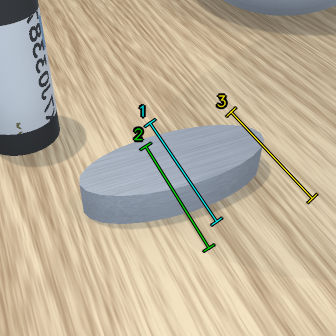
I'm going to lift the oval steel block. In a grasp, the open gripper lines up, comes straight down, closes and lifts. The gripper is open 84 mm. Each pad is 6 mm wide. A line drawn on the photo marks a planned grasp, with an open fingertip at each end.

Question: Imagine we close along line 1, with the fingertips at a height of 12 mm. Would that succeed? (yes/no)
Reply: yes
